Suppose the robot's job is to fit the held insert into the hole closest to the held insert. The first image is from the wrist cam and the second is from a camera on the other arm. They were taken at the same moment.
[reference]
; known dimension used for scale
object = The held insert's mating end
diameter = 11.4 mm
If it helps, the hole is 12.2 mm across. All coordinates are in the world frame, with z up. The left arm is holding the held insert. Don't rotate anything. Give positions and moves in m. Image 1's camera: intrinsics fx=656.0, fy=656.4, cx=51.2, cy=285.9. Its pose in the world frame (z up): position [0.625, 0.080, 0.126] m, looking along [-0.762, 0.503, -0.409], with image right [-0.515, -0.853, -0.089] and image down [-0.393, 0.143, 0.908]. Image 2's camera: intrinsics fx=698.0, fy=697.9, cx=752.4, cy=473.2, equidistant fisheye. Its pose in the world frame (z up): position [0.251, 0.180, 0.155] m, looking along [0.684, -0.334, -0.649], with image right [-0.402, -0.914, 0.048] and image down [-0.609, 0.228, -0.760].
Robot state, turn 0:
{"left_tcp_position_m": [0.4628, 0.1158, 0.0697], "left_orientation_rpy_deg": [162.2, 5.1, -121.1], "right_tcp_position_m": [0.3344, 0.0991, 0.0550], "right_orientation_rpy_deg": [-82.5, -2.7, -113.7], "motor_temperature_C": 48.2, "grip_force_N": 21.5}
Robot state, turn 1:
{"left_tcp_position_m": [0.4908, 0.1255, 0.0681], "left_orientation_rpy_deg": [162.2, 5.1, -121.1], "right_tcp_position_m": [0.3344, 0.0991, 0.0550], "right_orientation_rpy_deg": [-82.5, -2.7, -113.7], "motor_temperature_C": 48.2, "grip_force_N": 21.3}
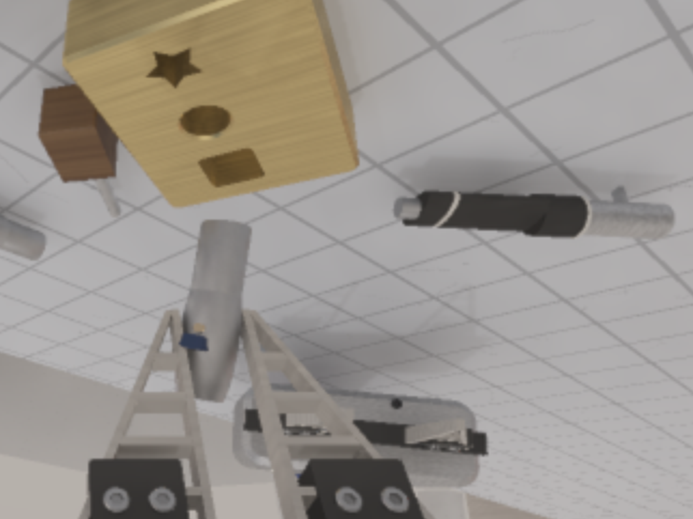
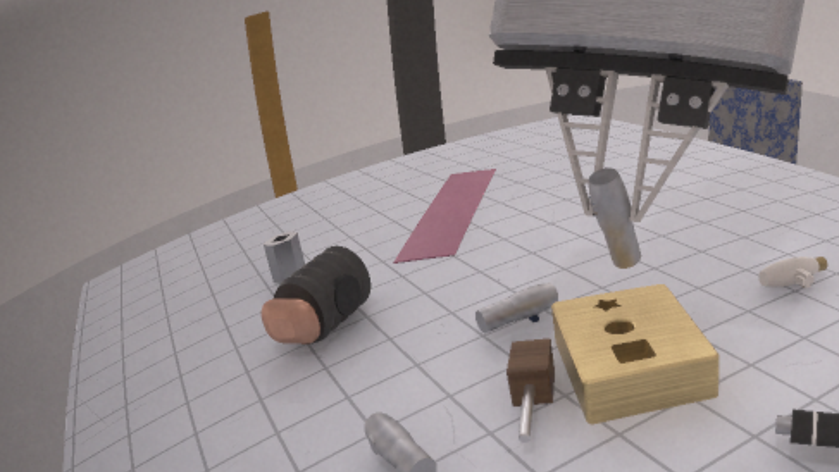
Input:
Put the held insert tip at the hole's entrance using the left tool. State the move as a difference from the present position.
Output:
[0.0012, 0.0043, -0.0295]
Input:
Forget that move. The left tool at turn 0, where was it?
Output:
[0.4628, 0.1158, 0.0697]
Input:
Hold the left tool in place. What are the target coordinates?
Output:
[0.4908, 0.1255, 0.0681]
